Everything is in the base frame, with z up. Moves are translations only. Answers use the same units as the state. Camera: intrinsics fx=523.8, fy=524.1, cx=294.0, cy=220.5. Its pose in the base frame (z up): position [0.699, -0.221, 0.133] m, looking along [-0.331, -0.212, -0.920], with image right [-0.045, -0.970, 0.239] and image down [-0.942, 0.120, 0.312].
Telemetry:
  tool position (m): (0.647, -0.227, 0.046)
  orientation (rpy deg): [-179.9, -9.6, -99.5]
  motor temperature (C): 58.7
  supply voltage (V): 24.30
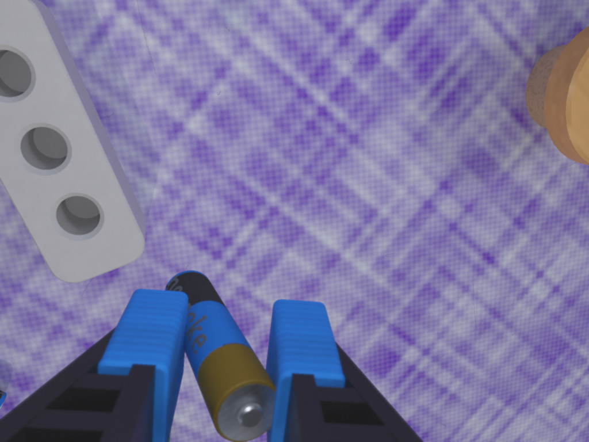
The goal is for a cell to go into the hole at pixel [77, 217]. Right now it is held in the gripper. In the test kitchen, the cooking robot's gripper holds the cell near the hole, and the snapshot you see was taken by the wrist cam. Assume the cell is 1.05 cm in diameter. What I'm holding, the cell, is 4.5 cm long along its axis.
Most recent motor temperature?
58.7 C
